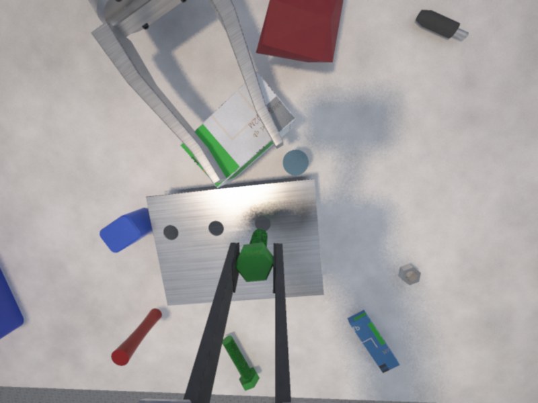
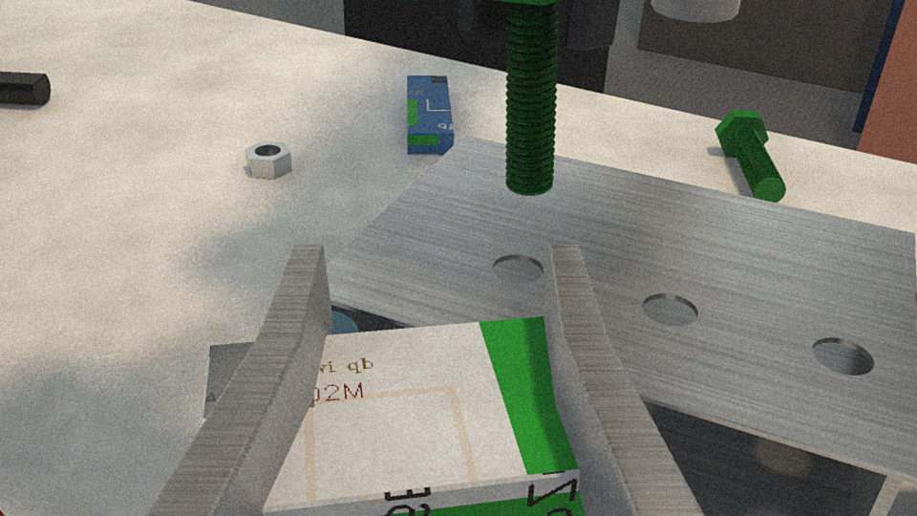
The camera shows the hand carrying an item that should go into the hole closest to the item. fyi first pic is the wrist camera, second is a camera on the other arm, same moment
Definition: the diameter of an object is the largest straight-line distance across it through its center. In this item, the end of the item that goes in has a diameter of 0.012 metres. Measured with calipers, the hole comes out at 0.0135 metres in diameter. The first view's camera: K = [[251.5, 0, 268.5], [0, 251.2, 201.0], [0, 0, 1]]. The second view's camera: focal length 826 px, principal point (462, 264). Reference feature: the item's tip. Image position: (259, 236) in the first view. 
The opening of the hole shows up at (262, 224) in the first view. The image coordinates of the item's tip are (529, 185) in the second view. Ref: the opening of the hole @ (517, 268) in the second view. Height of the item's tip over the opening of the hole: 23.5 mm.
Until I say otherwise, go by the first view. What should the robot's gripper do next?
Swing the item's tail end 3 deg to the far side, pivoting on its tip. Shift the item 1 mm left and 3 mm to the near side. Then push it straight in.
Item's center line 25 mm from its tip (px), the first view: (257, 246)
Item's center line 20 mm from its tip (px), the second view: (531, 110)
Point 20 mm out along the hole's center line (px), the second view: (523, 201)
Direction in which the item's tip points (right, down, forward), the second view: [0.03, 0.82, 0.57]
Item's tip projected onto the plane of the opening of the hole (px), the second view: (522, 263)
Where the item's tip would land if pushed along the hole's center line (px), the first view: (262, 227)
